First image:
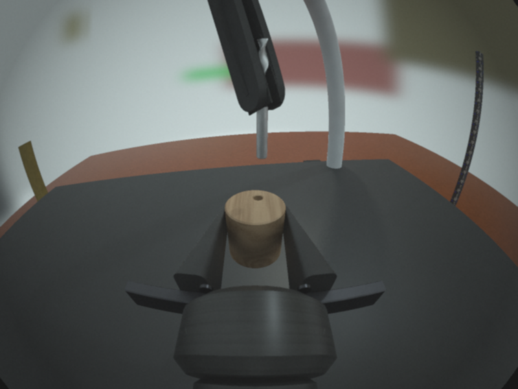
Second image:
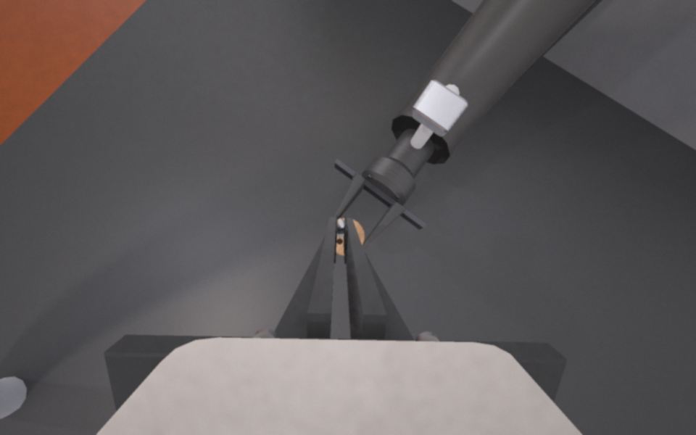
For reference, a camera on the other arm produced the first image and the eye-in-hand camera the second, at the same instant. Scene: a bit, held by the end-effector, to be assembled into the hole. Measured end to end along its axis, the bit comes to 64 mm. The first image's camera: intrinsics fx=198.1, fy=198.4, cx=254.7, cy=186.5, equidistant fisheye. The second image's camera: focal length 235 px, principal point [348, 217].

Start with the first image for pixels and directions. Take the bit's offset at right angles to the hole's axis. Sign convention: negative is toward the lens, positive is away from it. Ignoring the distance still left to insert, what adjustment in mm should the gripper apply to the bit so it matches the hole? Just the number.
2.7
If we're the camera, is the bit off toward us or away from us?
toward us
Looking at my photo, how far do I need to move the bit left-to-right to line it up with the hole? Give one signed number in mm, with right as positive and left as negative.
-1.9 mm
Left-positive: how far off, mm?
-1.9 mm
